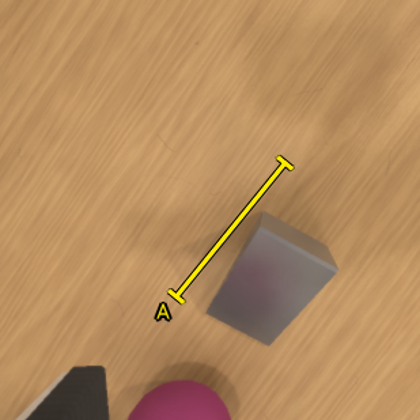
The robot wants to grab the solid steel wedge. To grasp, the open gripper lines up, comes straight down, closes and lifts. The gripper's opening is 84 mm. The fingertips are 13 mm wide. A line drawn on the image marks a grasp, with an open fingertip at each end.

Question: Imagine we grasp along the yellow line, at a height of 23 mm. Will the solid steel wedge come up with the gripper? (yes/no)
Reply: no
